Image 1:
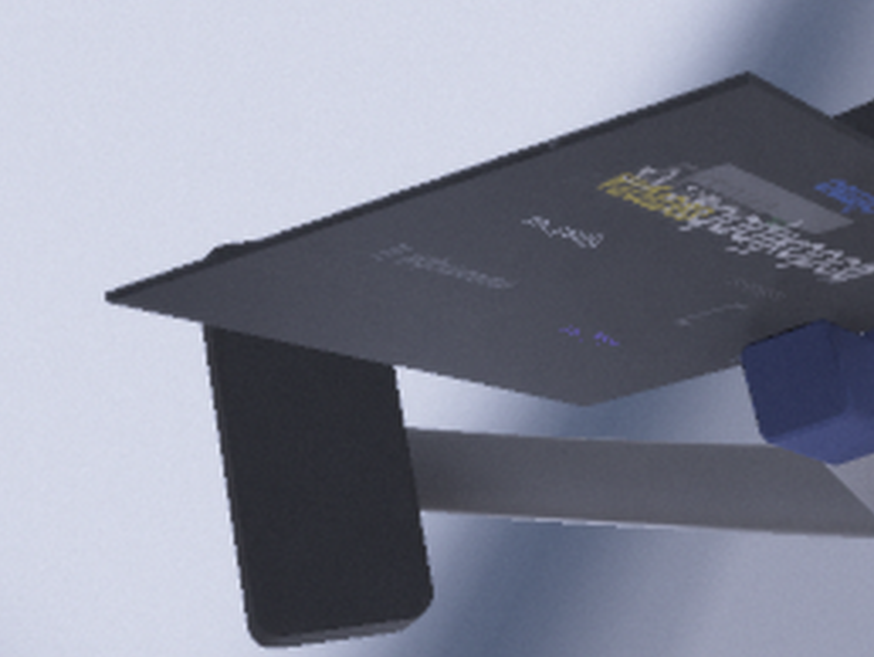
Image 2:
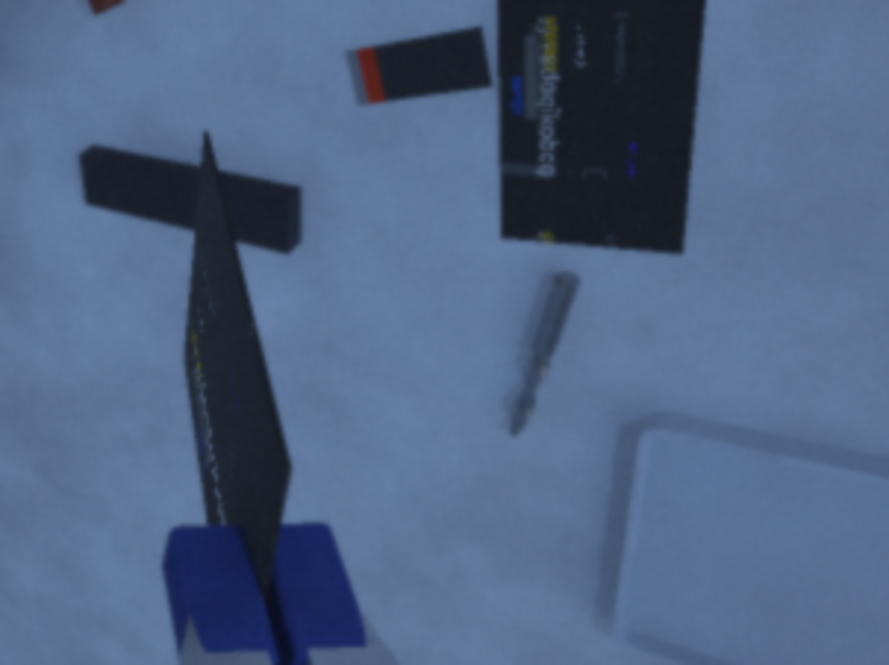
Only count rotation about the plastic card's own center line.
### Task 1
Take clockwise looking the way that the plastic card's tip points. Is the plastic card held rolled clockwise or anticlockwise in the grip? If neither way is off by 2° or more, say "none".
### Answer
anticlockwise
